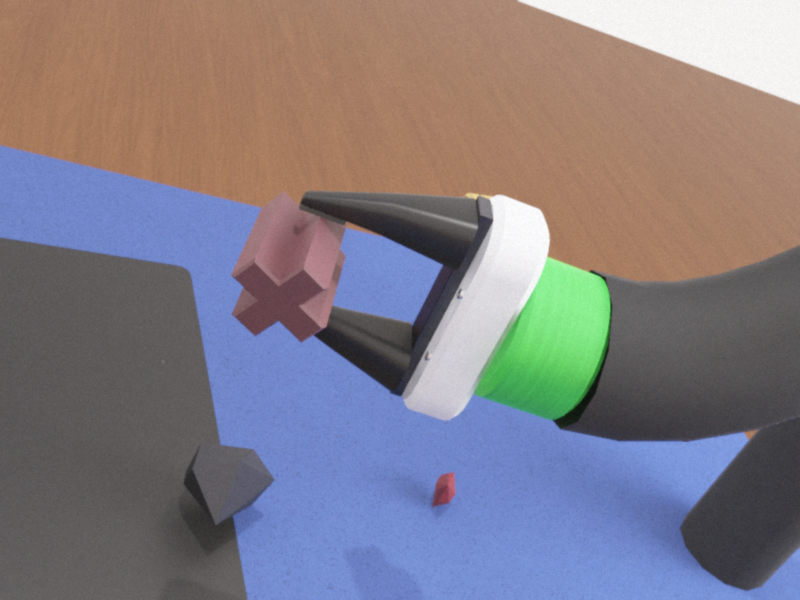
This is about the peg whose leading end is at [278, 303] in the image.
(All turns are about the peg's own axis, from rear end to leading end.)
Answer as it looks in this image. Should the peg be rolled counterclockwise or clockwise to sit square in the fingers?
Counterclockwise
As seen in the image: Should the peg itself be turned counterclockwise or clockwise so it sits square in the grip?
Counterclockwise
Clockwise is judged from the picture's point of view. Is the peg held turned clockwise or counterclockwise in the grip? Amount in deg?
28 degrees clockwise
